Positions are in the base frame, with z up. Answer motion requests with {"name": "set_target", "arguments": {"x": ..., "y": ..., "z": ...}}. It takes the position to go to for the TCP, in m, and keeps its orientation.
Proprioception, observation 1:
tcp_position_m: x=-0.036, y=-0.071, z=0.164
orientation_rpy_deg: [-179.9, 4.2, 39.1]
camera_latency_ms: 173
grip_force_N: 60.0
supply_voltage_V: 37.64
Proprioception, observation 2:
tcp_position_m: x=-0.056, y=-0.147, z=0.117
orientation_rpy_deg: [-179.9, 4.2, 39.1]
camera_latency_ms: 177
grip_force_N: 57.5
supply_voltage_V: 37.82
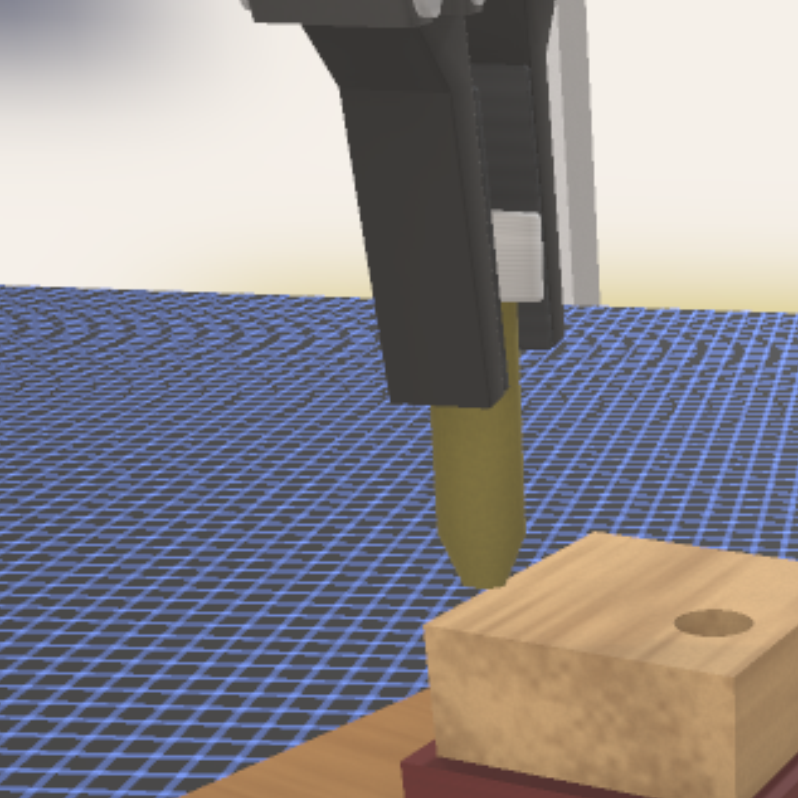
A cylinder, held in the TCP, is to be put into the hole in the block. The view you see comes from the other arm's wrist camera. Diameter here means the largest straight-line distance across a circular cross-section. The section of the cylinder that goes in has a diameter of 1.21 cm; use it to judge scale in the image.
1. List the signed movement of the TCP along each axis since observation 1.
x=-0.020, y=-0.076, z=-0.047
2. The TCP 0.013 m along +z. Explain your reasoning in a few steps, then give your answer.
Now at x=-0.056, y=-0.147, z=0.117
Move by x=0.000, y=0.000, z=0.013
x: -0.056 + 0.000 = -0.056
y: -0.147 + 0.000 = -0.147
z: 0.117 + 0.013 = 0.130
=> {"name": "set_target", "arguments": {"x": -0.056, "y": -0.147, "z": 0.130}}
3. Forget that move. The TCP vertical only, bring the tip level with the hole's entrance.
{"name": "set_target", "arguments": {"x": -0.056, "y": -0.147, "z": 0.103}}
